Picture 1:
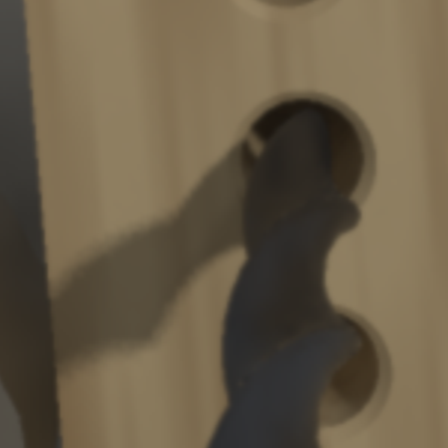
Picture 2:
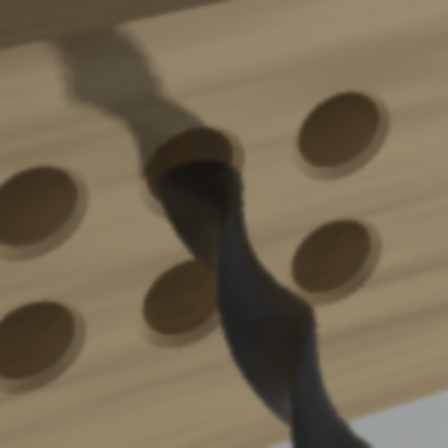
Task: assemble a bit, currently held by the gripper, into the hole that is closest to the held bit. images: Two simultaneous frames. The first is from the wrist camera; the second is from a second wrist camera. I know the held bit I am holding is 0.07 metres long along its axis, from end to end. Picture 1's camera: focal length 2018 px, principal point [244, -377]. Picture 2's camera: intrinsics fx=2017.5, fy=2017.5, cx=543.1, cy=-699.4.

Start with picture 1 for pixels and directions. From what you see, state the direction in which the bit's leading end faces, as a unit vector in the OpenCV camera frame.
[0.06, -0.07, 1.00]
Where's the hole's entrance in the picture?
[302, 163]
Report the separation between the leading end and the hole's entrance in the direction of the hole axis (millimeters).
0 mm
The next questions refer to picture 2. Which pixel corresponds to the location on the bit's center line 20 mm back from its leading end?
[294, 376]
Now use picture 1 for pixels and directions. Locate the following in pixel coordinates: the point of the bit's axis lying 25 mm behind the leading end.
[287, 383]
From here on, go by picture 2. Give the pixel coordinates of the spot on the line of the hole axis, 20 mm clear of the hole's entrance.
[289, 388]
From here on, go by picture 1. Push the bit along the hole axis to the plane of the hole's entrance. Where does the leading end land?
[306, 161]
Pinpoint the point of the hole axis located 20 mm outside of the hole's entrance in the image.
[316, 331]
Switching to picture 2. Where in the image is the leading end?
[194, 176]
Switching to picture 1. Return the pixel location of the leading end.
[306, 162]
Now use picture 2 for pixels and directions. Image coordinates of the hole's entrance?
[192, 172]
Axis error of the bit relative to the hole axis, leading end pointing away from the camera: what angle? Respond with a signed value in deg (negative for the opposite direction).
3
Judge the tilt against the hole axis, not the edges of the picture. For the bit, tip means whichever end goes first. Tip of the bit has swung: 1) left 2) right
1
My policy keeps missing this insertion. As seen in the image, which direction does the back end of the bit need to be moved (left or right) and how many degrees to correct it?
Left, 2 degrees
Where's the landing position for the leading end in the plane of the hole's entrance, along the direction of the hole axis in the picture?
[193, 174]
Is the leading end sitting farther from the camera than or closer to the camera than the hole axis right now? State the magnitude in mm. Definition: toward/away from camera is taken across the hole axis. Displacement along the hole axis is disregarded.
0 mm
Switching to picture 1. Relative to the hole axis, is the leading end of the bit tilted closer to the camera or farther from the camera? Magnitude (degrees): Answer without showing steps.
farther, 1°
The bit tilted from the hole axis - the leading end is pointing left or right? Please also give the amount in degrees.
right, 3°
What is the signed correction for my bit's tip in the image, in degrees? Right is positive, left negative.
-3°
